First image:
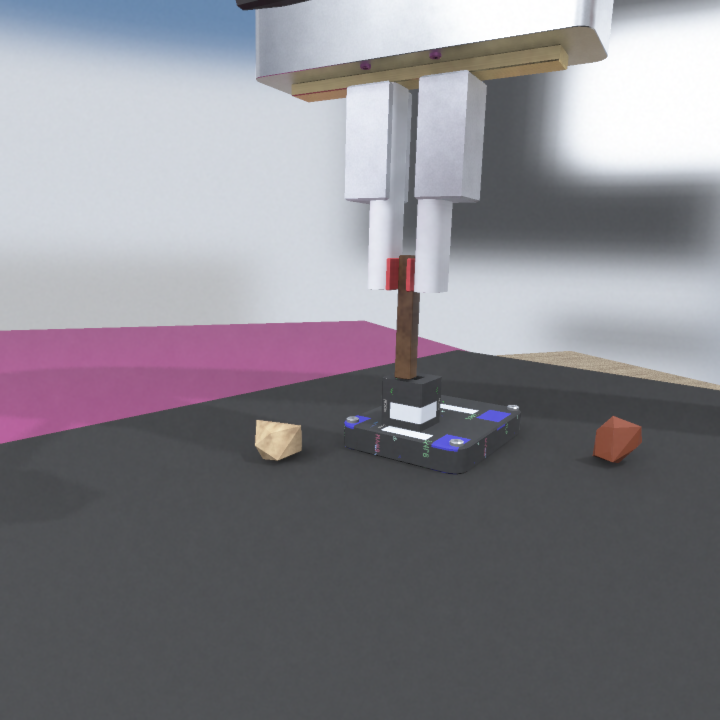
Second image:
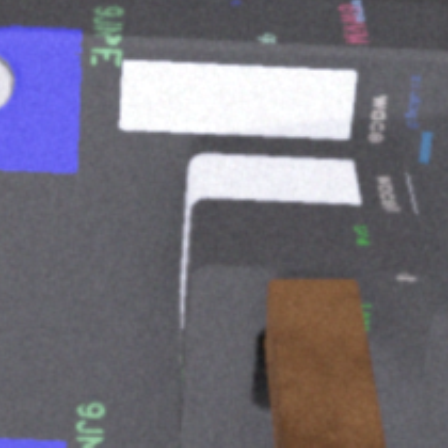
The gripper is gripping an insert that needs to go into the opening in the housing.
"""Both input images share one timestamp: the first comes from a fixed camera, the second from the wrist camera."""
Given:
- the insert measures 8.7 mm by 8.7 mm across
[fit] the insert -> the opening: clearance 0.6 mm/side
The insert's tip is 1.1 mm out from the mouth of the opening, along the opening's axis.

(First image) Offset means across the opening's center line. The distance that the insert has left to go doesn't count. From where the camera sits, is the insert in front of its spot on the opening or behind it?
in front
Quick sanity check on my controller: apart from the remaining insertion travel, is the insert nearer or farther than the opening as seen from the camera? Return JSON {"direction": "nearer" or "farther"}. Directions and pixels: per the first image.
{"direction": "nearer"}
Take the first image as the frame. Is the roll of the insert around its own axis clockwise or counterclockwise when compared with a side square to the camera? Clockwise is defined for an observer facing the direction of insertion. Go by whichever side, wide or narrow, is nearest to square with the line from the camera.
Clockwise
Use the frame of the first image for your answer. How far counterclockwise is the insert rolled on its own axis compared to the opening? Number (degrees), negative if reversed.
3
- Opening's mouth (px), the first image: [412, 377]
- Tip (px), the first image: [405, 377]
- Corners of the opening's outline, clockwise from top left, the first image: [399, 377], [408, 374], [425, 376], [416, 380]
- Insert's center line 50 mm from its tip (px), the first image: [409, 278]
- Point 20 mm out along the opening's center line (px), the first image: [414, 339]
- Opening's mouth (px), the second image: [304, 371]
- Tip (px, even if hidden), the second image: [311, 313]
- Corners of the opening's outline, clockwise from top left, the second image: [258, 327], [359, 331], [350, 413], [251, 409]
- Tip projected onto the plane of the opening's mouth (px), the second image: [310, 306]
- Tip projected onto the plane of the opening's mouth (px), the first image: [405, 379]
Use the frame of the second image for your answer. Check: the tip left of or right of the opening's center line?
Right
